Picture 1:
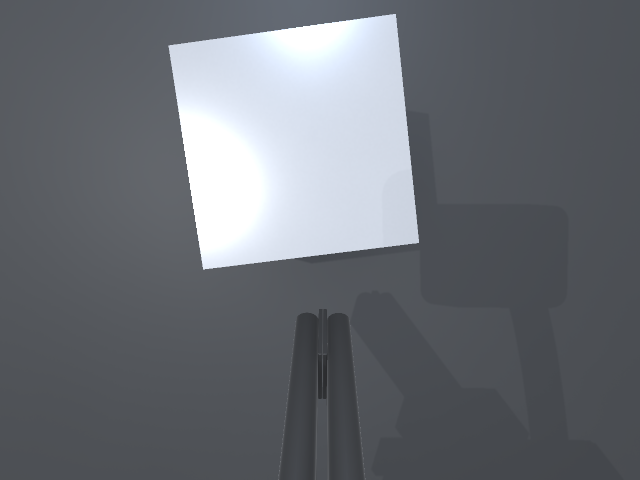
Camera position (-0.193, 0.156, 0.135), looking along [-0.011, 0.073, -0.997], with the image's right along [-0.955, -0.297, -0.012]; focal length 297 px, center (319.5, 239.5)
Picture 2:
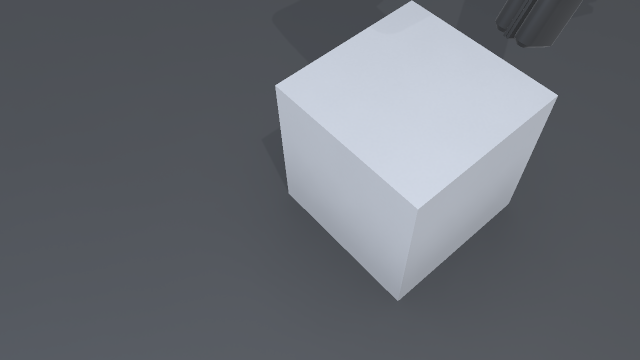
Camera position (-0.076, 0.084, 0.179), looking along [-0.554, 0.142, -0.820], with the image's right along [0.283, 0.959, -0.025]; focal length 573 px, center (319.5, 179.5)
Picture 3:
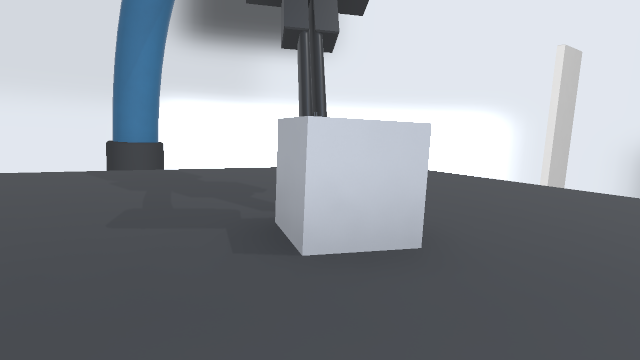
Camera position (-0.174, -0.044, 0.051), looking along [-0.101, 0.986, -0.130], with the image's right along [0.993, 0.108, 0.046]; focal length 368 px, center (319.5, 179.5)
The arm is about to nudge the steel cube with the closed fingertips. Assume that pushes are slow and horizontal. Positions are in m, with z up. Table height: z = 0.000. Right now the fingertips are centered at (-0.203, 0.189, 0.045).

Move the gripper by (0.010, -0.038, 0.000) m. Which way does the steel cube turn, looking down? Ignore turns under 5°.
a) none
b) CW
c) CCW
c
